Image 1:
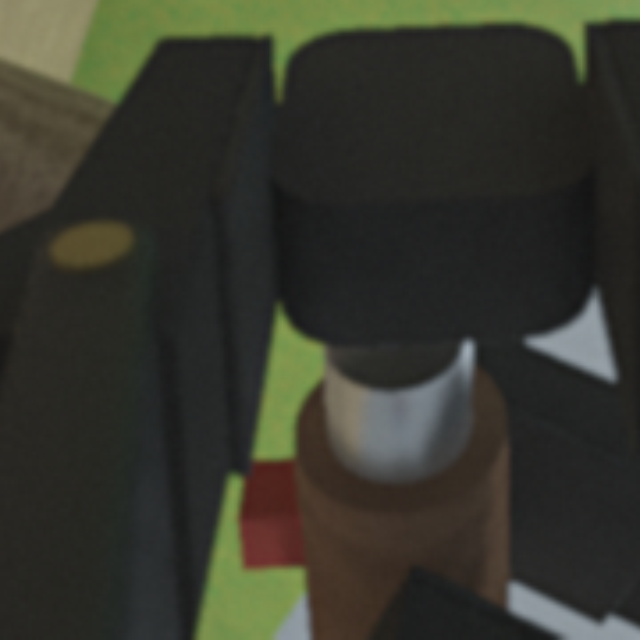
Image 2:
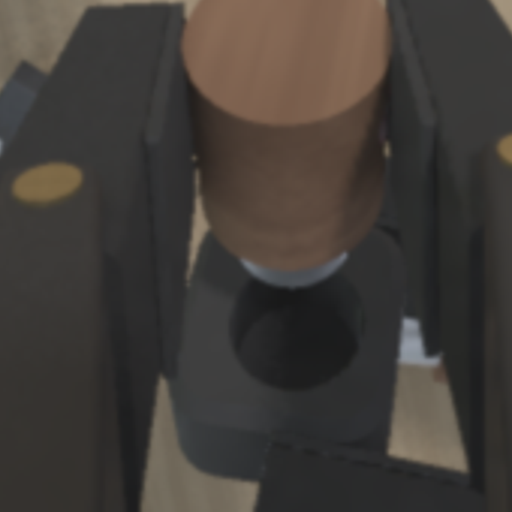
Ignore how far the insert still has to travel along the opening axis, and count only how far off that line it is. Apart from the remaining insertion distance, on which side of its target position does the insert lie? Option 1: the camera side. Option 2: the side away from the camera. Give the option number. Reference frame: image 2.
2

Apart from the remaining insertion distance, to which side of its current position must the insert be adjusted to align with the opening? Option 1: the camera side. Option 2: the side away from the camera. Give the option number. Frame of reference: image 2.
1
